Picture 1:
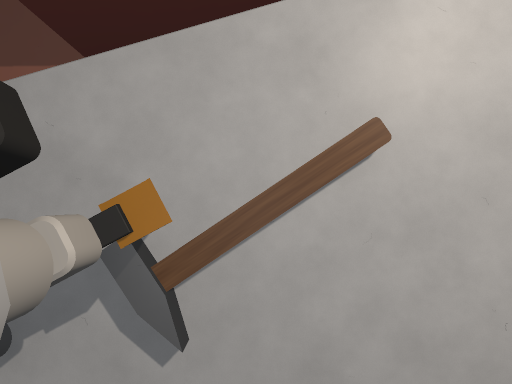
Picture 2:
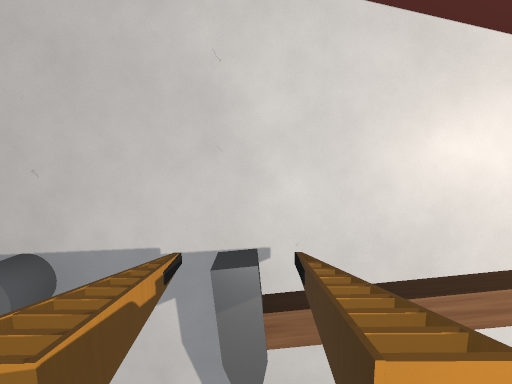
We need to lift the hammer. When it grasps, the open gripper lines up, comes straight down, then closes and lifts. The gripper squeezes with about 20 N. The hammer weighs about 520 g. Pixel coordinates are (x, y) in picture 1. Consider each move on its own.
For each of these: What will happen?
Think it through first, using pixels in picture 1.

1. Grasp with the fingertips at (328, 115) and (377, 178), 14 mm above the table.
Way in: clear.
The fingers overlap it by 6 mm from their tips.
Width at the pads: 24 mm
Once gripped, the pads press on it head-on.
Weight: about 520 g
Center of mass: (161, 272), 195 mm horizontally from the middle of where it's gripped
That's more twist than the pads can resist.
Answer: It swings in the fingers, since they grip too far from its center of mass.

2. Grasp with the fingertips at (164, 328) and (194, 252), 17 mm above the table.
Way in: a finger hits the hammer at (164, 334).
Answer: A finger hits the hammer on the way in.

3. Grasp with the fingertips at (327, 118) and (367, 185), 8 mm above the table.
Way in: clear.
The fingers overlap it by 12 mm from their tips.
Width at the pads: 24 mm
Once gripped, the pads press on it about 5° from head-on.
Weight: about 520 g
Center of mass: (161, 272), 190 mm horizontally from the middle of where it's gripped
That's more twist than the pads can resist.
Answer: It swings in the fingers, since they grip too far from its center of mass.

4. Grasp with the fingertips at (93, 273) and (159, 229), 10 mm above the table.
Way in: clear.
The fingers overlap it by 17 mm from their tips.
Width at the pads: 26 mm
Once gripped, the pads press on it head-on.
Weight: about 520 g
Center of mass: (161, 272), 35 mm horizontally from the middle of where it's gripped
The pads can hold that.
Answer: It's held firmly, and lifts cleanly.
